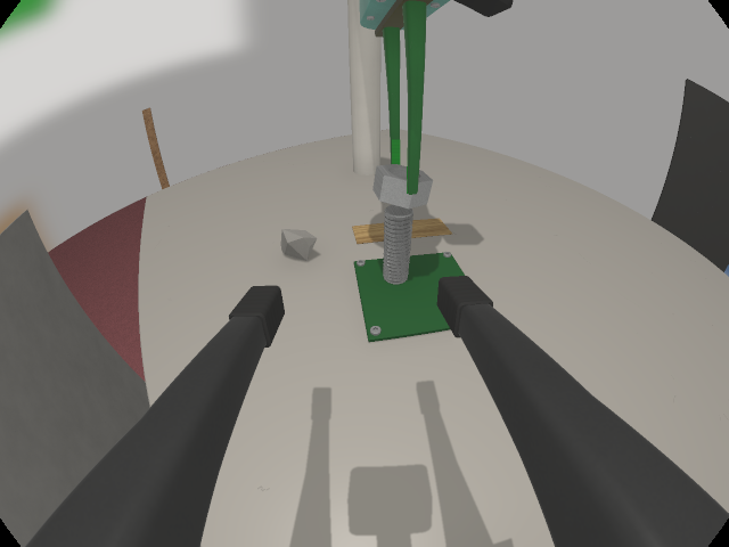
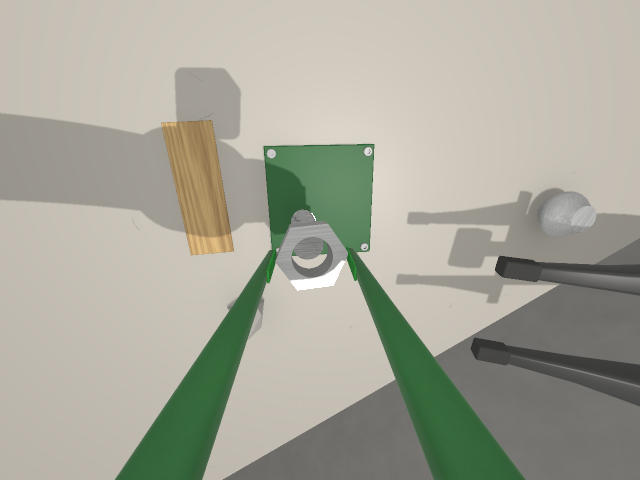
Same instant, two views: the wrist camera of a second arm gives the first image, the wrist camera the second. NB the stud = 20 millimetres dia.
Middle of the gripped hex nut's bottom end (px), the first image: [399, 196]
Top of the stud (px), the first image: [399, 209]
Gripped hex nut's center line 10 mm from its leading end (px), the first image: [402, 182]
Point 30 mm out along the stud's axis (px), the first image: [400, 166]
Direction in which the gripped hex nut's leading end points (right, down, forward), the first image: [-0.13, 0.78, 0.62]
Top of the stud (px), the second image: [308, 244]
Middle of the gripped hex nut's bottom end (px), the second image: [309, 250]
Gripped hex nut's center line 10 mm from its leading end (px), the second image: [311, 254]
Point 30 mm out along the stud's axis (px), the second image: [312, 265]
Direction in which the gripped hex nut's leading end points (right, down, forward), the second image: [-0.12, -0.15, 0.98]
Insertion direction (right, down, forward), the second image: [-0.11, -0.30, 0.95]
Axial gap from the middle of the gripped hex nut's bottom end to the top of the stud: 9.4 mm
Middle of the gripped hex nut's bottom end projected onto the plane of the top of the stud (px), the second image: [308, 244]
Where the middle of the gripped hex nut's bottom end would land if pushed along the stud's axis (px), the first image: [399, 209]
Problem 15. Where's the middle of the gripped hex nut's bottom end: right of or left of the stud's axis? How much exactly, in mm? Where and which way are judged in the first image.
0.0 mm
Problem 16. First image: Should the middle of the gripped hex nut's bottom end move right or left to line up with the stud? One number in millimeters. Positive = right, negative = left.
0.0
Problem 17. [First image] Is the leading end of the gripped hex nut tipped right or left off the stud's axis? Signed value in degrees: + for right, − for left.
-9
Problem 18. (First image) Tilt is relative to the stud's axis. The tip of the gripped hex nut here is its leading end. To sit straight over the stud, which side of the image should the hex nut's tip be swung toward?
Right
